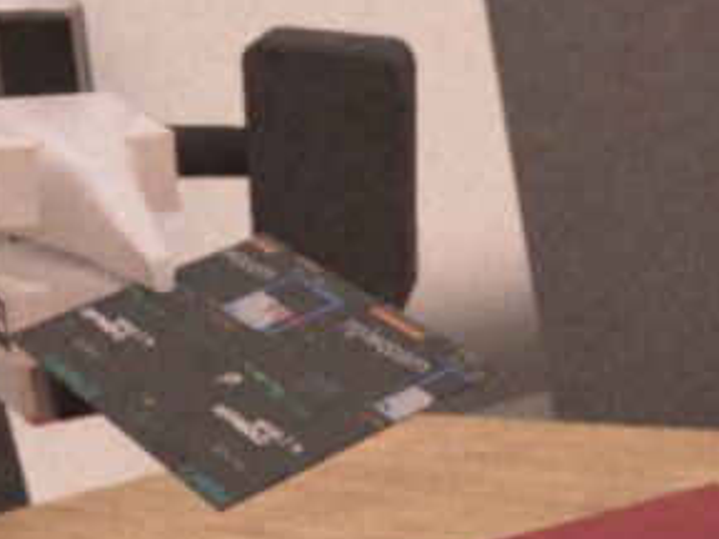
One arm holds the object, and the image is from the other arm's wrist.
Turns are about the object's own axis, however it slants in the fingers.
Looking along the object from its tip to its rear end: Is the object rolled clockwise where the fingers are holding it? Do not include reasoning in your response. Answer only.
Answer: no
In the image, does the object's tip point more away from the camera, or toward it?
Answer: toward
